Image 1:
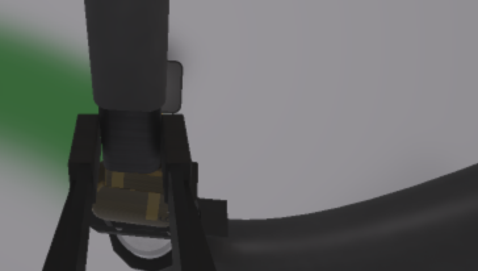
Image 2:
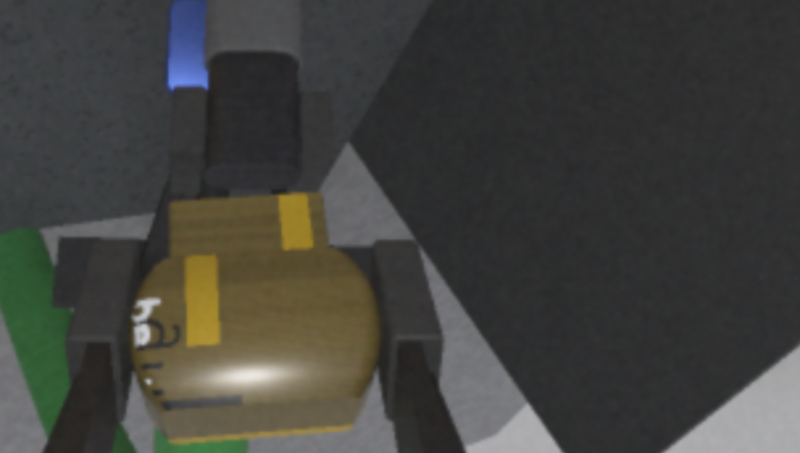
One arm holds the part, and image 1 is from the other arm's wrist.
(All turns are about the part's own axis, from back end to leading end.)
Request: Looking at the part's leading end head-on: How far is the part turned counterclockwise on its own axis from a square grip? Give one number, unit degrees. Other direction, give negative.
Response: 0.0
